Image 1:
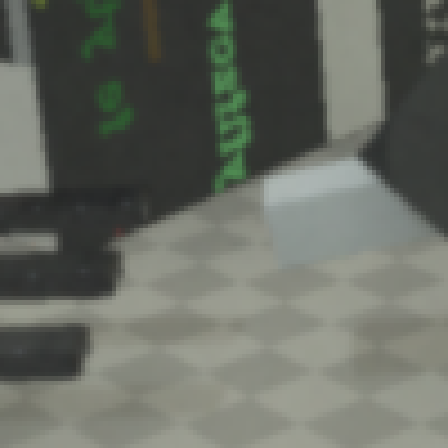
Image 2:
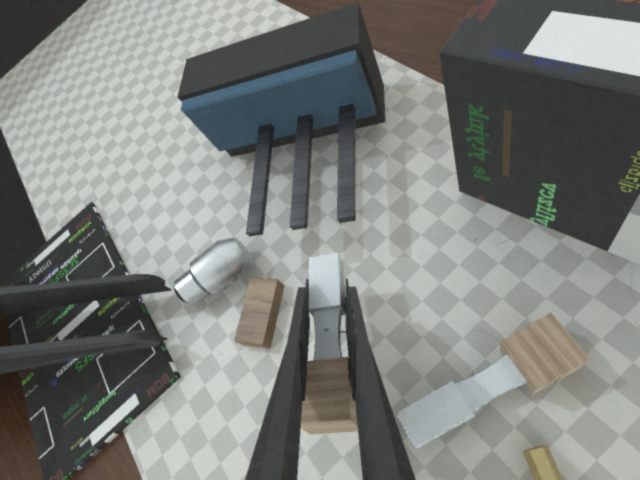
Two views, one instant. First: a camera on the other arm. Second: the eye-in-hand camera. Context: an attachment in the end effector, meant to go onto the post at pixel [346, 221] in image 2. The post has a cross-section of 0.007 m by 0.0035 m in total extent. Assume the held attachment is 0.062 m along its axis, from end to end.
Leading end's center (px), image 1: (271, 223)
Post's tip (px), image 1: (147, 206)
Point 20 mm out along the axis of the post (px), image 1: (305, 199)
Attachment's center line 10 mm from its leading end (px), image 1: (352, 206)
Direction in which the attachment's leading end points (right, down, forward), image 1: [-0.97, 0.20, 0.11]
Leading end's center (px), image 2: (326, 260)
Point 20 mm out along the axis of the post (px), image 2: (346, 266)
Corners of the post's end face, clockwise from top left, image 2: (337, 220), (353, 218), (355, 221), (339, 224)
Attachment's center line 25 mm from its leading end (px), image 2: (327, 318)
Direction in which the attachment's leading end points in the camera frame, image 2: [0.00, -0.81, 0.58]
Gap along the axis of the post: 16.6 mm
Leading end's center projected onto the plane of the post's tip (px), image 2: (327, 223)
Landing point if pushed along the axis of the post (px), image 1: (137, 229)

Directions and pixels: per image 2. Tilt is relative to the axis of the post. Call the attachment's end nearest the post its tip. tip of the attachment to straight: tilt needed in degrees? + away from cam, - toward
-10°

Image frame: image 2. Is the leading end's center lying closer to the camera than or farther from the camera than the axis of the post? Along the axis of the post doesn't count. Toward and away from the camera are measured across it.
Farther

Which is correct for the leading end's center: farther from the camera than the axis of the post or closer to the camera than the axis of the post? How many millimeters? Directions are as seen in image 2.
2.5 mm farther

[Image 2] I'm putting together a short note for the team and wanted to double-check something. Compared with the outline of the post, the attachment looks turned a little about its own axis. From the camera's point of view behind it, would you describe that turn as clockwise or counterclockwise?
Clockwise

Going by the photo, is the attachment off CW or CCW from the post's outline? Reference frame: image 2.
It's off 4° CW.

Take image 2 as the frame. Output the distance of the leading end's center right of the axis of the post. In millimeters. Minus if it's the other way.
-7.6

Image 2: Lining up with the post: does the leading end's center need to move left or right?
Right

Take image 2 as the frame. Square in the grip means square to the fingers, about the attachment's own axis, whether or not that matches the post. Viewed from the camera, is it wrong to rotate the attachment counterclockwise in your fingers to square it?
Yes

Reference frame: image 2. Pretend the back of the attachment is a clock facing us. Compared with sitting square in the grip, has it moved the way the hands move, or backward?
It has moved backward, 15°.

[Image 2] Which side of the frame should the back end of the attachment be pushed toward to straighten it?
Left

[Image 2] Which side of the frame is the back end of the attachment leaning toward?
Right

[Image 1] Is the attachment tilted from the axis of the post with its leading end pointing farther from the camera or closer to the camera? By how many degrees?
2 degrees closer
